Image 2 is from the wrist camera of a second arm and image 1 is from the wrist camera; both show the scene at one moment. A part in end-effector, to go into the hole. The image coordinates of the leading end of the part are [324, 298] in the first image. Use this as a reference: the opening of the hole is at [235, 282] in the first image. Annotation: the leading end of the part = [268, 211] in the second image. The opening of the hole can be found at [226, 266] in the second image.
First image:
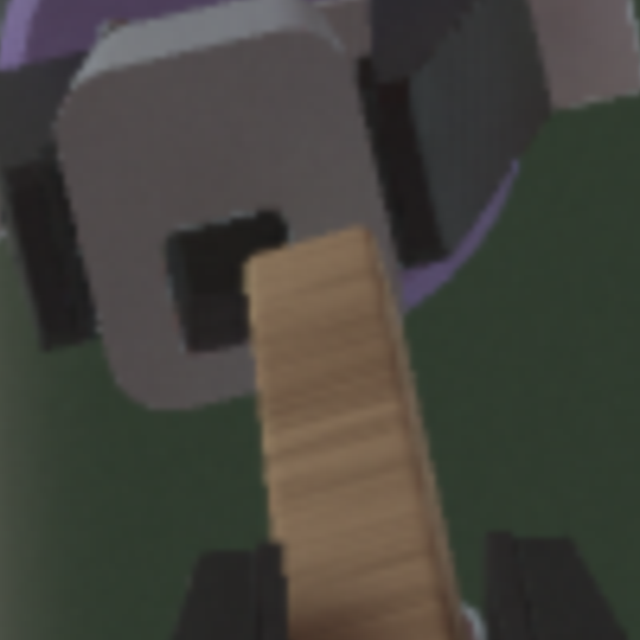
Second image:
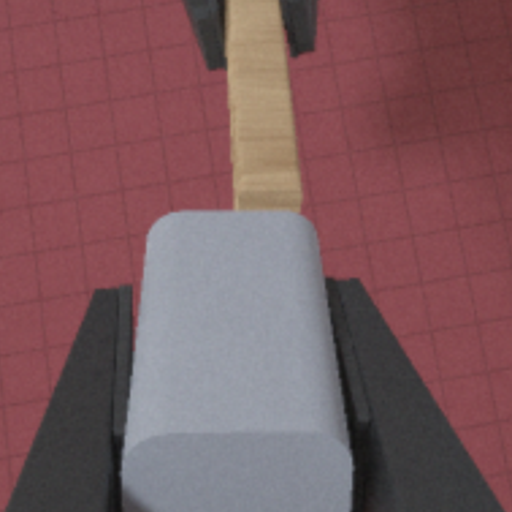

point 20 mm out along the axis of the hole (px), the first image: [236, 326]
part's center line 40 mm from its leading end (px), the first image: [367, 566]
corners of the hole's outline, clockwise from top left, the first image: [158, 236], [282, 207], [310, 328], [187, 358]
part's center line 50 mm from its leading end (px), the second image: [254, 33]
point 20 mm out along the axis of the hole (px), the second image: [225, 202]
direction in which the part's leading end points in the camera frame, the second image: [0.07, 0.65, -0.76]
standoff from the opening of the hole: 17 mm
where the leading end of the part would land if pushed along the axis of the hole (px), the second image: [273, 265]
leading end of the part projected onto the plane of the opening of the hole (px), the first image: [316, 263]
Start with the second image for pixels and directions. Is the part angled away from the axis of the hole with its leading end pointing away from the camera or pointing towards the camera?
away
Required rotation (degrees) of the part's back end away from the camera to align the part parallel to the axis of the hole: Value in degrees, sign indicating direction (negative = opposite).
17
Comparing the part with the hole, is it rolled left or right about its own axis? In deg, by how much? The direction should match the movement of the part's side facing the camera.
right, 3 degrees
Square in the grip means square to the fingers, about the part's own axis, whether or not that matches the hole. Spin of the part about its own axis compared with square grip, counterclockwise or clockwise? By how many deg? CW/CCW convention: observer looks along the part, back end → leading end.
counterclockwise, 15 degrees
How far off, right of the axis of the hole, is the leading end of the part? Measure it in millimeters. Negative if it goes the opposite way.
8
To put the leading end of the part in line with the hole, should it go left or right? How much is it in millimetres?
left, 8 mm
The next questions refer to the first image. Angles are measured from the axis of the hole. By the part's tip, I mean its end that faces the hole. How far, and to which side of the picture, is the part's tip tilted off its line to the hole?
2° to the left
